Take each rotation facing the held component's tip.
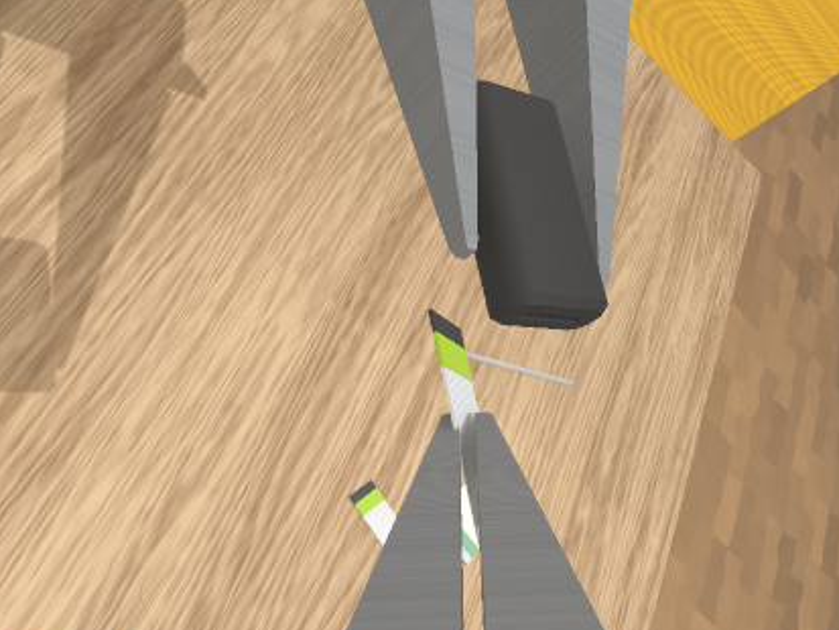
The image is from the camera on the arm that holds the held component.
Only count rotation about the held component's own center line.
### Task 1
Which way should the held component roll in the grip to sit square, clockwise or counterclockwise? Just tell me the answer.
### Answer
counterclockwise

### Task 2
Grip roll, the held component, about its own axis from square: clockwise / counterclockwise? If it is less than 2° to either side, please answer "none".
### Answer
clockwise
